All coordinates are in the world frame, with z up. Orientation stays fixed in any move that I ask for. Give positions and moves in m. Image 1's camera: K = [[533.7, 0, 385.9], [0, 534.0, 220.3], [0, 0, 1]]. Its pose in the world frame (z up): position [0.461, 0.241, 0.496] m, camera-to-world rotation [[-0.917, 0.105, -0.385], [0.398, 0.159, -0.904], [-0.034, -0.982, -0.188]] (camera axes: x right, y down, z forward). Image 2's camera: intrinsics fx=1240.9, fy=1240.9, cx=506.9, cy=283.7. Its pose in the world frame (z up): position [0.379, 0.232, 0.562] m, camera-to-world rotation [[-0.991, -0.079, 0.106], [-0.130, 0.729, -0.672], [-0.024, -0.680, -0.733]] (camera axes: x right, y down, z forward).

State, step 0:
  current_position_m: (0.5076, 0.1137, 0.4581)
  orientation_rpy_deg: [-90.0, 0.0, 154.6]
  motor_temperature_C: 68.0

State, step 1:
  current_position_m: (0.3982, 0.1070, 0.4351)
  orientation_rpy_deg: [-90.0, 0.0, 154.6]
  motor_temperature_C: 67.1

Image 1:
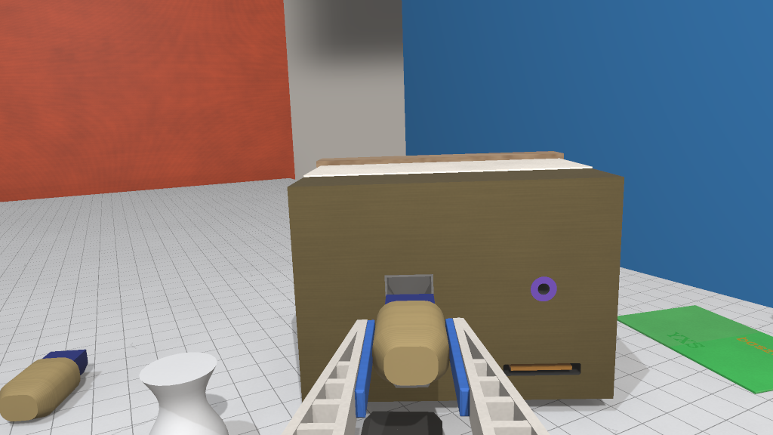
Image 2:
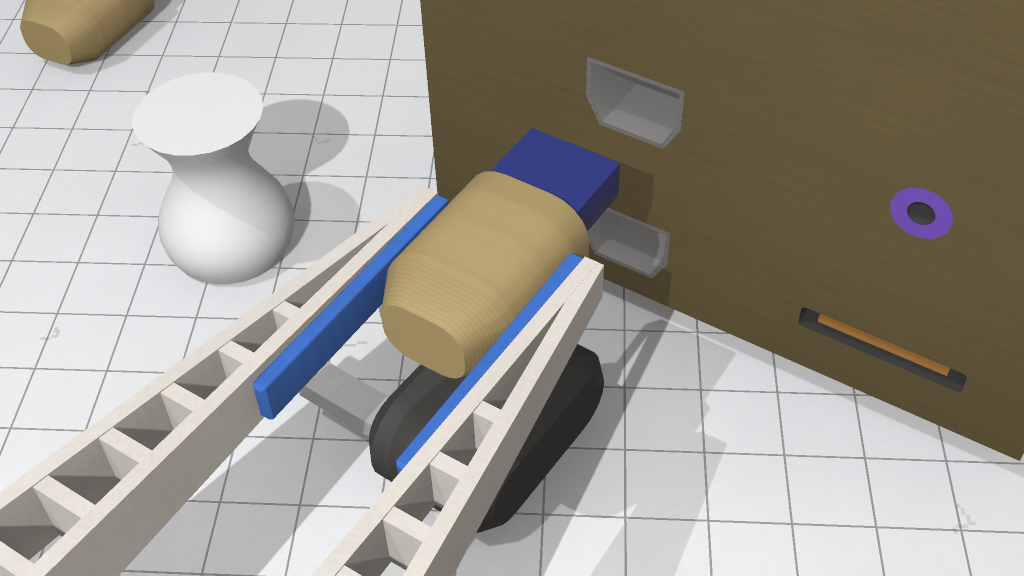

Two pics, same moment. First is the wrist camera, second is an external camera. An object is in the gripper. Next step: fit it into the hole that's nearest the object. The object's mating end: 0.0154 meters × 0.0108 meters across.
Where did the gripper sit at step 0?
(0.5076, 0.1137, 0.4581)
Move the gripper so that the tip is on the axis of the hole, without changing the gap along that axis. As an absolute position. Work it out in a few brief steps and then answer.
Now at (0.3982, 0.1070, 0.4351)
Move by (0.0001, 0.0000, -0.0001)
x: 0.3982 + 0.0001 = 0.3983
y: 0.1070 + 0.0000 = 0.1070
z: 0.4351 - 0.0001 = 0.4350
=> (0.3983, 0.1070, 0.4350)
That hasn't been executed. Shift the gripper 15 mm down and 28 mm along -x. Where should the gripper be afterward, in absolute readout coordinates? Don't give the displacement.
(0.3702, 0.1070, 0.4201)
